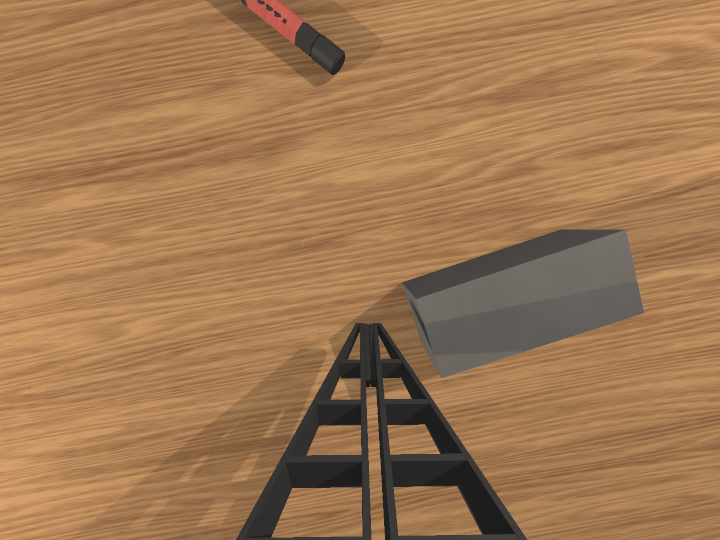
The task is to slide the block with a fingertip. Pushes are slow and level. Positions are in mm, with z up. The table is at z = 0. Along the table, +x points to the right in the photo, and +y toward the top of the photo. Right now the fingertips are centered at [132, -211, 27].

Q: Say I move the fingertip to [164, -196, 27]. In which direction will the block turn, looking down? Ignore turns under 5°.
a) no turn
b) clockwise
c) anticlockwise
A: b
